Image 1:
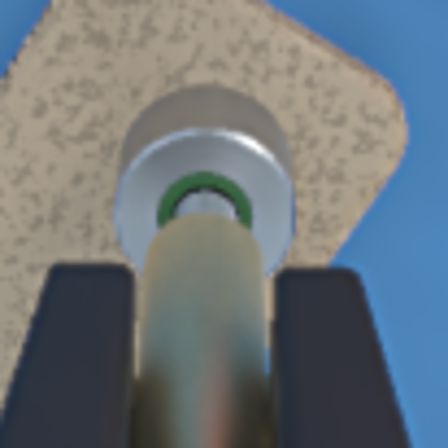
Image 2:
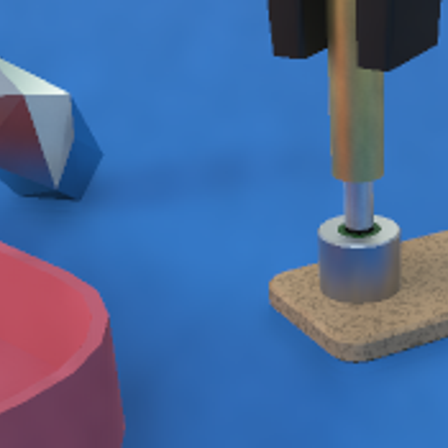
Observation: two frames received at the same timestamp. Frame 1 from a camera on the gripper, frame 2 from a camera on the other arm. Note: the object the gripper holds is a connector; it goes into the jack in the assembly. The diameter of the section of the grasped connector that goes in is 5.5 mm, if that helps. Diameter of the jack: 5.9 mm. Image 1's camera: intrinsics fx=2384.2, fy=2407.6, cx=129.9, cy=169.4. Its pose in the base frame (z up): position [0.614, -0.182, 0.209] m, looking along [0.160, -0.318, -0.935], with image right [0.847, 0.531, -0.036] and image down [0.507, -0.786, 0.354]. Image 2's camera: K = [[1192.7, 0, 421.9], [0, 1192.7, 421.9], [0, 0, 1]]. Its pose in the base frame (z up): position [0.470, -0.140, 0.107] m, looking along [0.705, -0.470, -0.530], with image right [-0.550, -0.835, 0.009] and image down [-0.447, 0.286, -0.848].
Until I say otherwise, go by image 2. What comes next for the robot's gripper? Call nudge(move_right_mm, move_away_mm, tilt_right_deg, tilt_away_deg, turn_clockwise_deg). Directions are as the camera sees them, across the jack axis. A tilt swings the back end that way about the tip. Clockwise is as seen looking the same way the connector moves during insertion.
nudge(0.0, 0.0, 0, 0, 0)
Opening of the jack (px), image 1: (205, 217)
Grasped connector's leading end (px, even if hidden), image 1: (205, 217)
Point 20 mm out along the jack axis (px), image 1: (203, 312)
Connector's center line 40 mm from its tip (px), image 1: (201, 429)
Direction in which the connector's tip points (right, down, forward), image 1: [0.04, -0.35, 0.93]
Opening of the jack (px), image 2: (359, 229)
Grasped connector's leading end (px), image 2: (359, 228)
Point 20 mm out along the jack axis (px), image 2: (357, 126)
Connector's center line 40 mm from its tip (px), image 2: (354, 12)
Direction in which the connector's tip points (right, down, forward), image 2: [-0.01, 0.85, 0.53]
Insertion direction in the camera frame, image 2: [-0.01, 0.85, 0.53]
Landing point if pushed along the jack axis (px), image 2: (359, 229)
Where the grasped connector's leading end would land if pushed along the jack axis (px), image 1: (205, 217)
